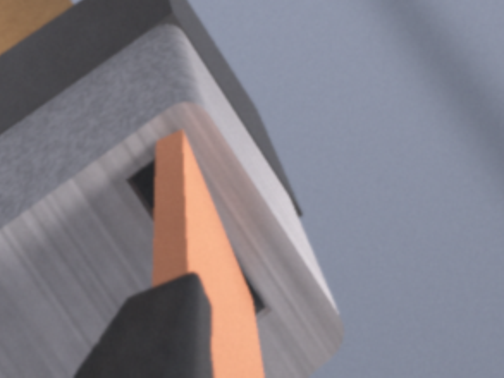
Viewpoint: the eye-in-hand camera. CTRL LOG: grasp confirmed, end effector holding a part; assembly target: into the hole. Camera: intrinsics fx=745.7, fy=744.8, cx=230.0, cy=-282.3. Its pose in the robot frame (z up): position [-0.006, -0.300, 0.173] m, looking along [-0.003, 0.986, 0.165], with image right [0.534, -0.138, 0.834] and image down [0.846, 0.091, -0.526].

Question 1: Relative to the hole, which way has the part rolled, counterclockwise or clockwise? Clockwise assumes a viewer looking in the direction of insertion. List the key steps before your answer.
Across its tip, its midline runs from [191, 226] to [217, 213]
Matched to the hole, that would run from [192, 228] to [216, 211]
So it's rolled about 10° clockwise
=> clockwise

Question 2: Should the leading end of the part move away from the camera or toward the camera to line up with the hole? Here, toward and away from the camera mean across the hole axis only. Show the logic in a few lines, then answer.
Tip at [204, 219], hole at [199, 245]
Gap along the axis ≈ 1.1 mm
Pushed straight in, it lands at [203, 215]
Its miss has a component of 27.4 px toward the camera
Scale that way ≈ 5.67 px/mm
Offset = 27.4 / 5.67 = 4.8 mm
=> away

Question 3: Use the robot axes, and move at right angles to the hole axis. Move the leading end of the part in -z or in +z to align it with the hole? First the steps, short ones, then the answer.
Move right ≈ -1.7 mm, along [0.34, 0.03, 0.94]
Move away from the camera ≈ 4.8 mm, along [0.94, 0.07, -0.34]
z: -1.7 × 0.94 + 4.8 × -0.34 = -3.2 mm
=> -z

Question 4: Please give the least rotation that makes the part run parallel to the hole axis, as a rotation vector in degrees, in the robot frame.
[-4, 0, 3]

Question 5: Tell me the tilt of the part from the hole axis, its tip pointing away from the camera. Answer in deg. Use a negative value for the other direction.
2

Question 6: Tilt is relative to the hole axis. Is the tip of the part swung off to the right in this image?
Yes.

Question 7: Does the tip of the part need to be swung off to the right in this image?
No.

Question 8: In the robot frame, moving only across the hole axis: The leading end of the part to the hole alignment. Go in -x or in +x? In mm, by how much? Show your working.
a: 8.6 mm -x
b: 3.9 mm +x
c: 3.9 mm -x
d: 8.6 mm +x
Move right ≈ -1.7 mm, along [0.34, 0.03, 0.94]
Move away from the camera ≈ 4.8 mm, along [0.94, 0.07, -0.34]
x: -1.7 × 0.34 + 4.8 × 0.94 = 3.9 mm
=> b

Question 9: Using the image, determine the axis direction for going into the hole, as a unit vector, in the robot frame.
[-0.08, 1.00, 0.00]

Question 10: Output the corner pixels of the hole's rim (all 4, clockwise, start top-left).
[130, 180], [165, 154], [266, 309], [234, 336]

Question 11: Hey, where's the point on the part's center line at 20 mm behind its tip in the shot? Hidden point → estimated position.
[211, 306]

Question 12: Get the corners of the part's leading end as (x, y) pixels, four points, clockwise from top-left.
[156, 140], [182, 128], [252, 298], [226, 311]
